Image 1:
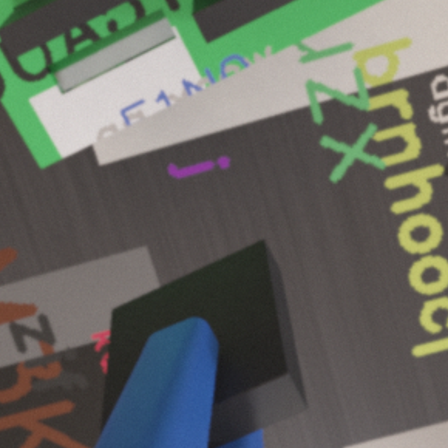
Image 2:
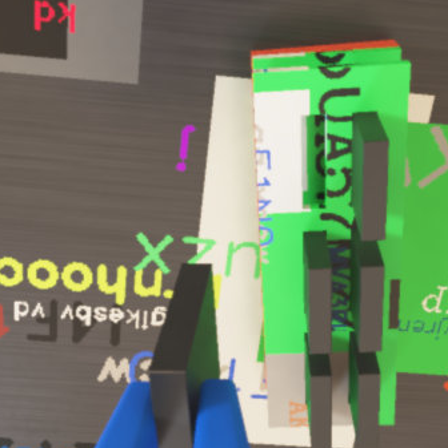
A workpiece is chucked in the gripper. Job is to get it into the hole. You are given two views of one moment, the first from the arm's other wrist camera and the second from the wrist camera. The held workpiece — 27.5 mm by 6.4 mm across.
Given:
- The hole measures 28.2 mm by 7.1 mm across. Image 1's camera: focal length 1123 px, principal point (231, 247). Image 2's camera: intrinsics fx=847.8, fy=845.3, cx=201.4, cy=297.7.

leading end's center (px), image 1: (195, 289)
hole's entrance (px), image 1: (111, 52)
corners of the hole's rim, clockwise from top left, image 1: (45, 66), (161, 8), (176, 37), (61, 95)
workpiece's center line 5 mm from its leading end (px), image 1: (196, 304)
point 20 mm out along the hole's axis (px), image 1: (103, 74)
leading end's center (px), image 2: (201, 320)
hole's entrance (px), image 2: (313, 163)
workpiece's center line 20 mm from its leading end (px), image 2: (189, 372)
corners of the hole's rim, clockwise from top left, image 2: (300, 115), (326, 113), (326, 208), (302, 209)
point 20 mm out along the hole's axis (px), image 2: (318, 189)
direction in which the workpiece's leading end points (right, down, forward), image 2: [0.12, -0.49, 0.86]
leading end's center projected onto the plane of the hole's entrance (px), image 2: (214, 189)
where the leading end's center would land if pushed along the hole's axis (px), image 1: (198, 152)

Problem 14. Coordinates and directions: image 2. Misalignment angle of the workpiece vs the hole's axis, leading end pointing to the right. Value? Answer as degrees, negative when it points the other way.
4

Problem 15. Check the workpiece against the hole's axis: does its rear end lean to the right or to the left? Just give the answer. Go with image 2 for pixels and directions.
left

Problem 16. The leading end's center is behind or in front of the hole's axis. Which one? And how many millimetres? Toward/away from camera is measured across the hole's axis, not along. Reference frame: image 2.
6.7 mm behind

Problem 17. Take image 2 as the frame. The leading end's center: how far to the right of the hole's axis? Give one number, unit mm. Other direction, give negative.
-28.6

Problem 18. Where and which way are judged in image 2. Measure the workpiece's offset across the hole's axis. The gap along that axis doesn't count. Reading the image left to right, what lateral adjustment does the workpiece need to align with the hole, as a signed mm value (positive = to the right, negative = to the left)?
+28.6 mm
